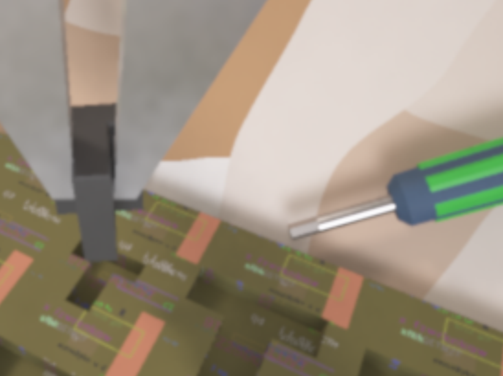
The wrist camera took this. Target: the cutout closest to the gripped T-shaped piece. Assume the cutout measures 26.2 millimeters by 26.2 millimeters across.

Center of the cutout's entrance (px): [95, 277]
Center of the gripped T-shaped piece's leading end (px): [100, 225]
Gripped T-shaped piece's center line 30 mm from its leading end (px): [92, 152]
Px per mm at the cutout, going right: 2.8
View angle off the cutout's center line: 32°
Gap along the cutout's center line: 34 mm
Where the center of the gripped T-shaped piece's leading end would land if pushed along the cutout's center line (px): [102, 285]
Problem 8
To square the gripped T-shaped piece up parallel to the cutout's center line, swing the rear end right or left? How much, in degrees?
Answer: Right, 3°
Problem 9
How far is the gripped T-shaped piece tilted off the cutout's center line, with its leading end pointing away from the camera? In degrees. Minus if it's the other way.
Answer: 0
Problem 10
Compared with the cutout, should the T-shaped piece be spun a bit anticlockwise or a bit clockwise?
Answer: clockwise
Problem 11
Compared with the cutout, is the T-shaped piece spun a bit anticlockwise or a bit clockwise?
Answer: anticlockwise
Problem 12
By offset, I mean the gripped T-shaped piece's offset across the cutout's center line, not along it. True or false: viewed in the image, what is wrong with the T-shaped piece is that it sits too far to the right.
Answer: True
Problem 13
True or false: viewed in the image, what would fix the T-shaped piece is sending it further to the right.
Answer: False
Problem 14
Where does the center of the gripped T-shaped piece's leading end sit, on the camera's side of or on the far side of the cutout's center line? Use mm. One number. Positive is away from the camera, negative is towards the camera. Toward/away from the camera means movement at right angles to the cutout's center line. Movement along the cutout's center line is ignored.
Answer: -3
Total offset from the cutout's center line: 4 mm
